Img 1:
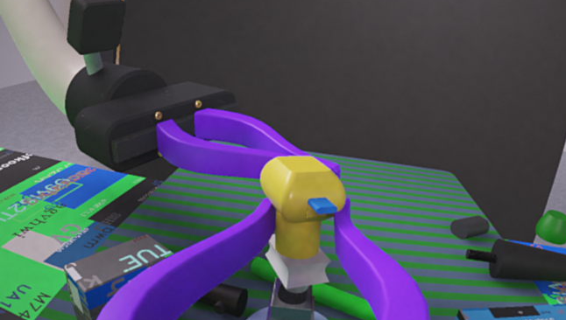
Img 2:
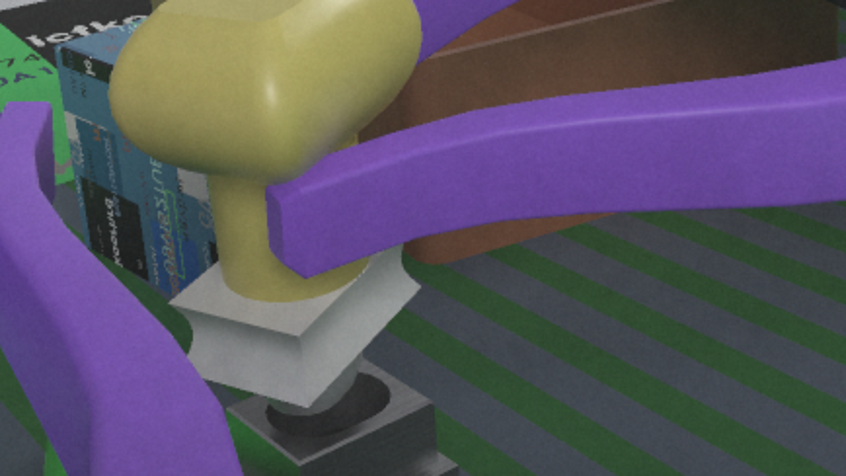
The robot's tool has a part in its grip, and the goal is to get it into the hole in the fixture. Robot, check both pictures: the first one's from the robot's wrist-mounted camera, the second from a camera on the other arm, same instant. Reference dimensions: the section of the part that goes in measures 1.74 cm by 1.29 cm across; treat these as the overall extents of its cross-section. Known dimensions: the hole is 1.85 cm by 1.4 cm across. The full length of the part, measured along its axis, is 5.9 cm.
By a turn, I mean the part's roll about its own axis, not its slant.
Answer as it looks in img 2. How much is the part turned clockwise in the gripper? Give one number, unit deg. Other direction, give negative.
-30
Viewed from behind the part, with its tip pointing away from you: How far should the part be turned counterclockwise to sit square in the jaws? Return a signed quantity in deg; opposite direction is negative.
-30
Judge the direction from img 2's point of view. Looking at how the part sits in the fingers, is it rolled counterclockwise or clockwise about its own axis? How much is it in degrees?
30° counterclockwise
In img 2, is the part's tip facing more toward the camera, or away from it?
Away
